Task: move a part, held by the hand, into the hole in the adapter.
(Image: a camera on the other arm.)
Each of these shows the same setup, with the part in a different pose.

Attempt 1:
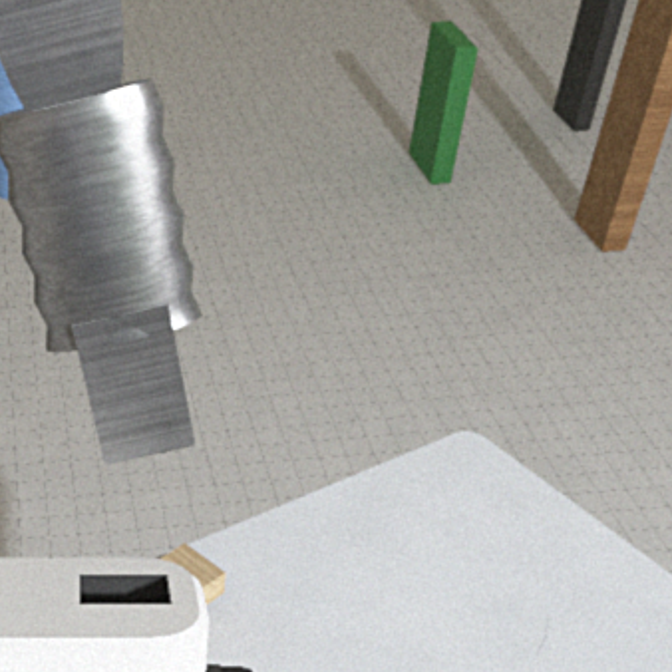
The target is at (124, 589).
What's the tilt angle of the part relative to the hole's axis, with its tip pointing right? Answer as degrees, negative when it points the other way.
13

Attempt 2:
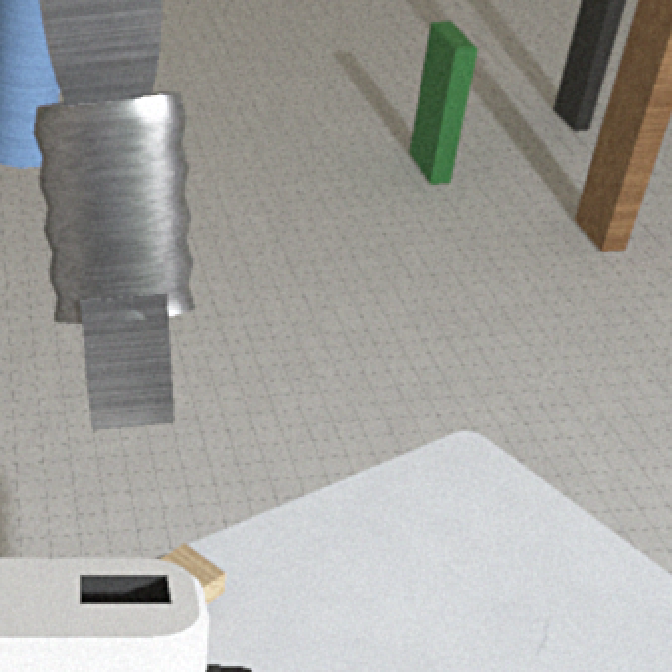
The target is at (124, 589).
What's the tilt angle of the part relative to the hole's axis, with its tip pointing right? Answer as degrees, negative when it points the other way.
5

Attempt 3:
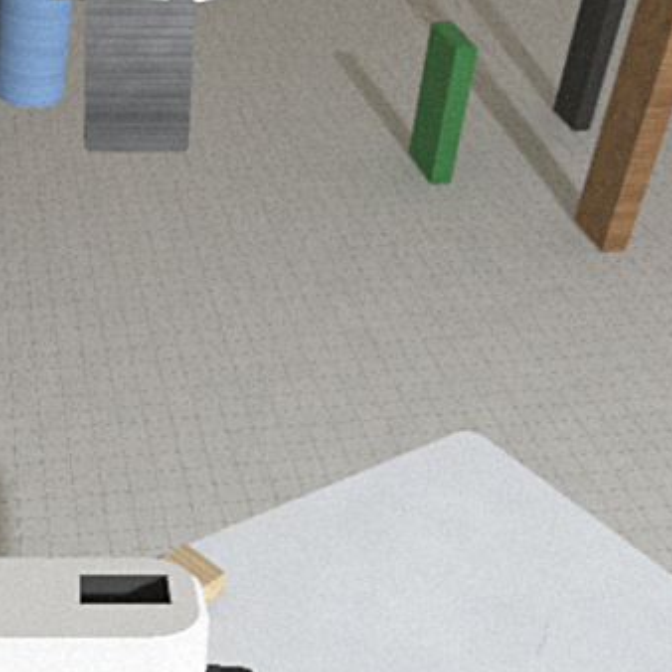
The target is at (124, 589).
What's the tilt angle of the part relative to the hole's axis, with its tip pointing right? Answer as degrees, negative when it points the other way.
0

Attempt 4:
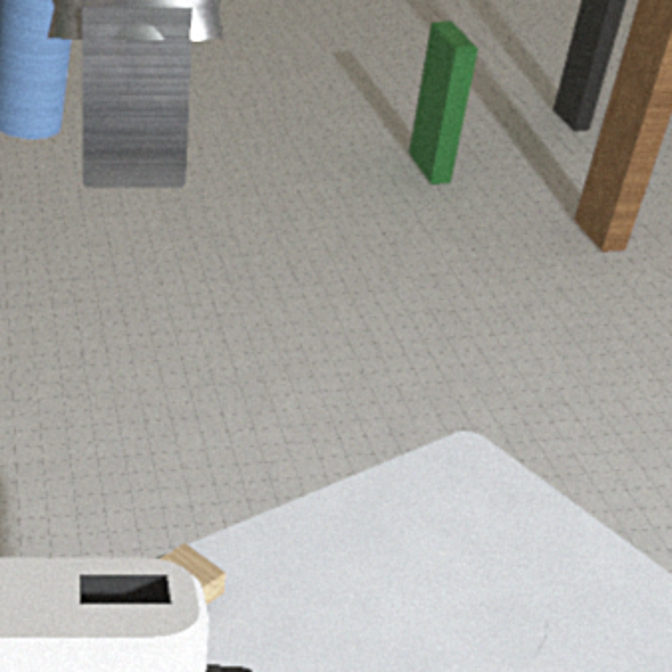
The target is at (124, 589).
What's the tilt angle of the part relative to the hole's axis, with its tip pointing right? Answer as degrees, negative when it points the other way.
0

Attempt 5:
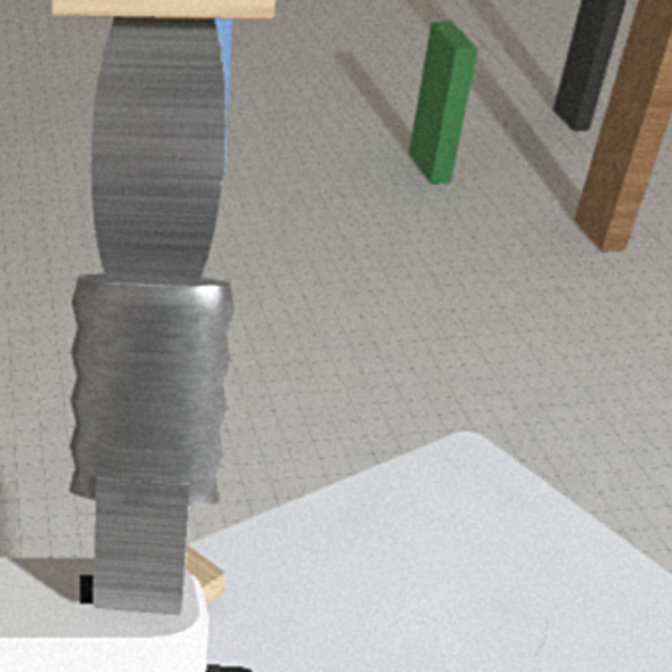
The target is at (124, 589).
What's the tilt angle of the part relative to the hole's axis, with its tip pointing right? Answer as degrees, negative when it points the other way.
-1

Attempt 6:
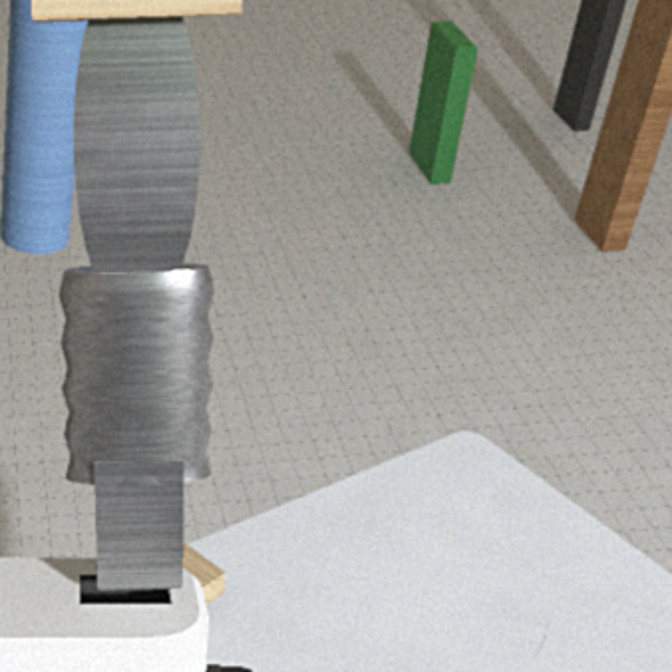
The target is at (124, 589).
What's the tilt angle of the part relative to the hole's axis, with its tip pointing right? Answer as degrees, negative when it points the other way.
2

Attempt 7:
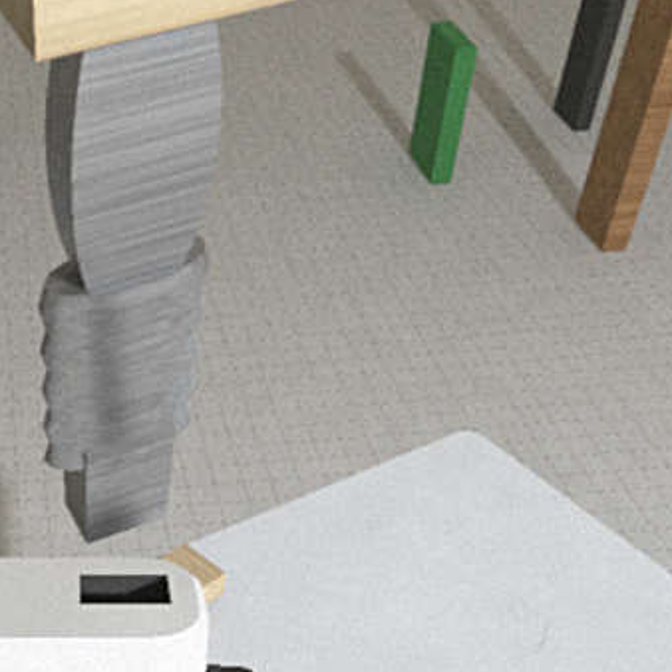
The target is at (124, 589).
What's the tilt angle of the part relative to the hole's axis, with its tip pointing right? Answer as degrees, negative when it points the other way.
-1

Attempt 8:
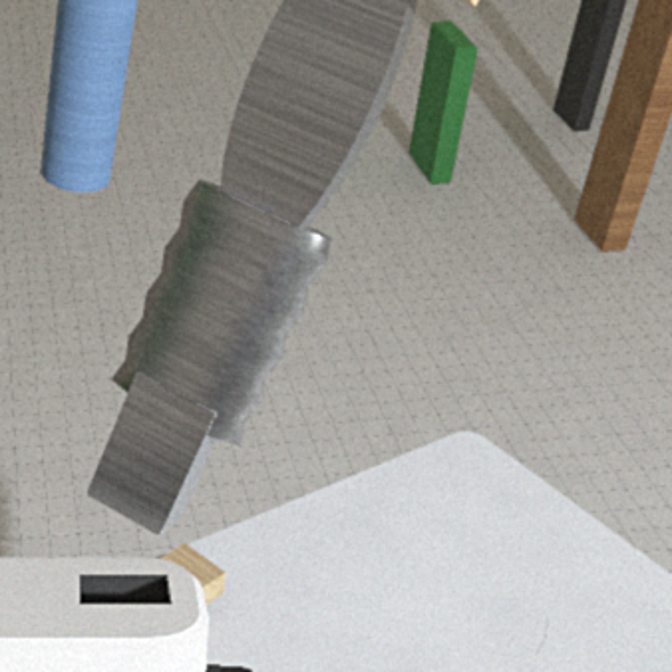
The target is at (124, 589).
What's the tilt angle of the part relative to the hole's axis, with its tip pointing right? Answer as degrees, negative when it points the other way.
-20
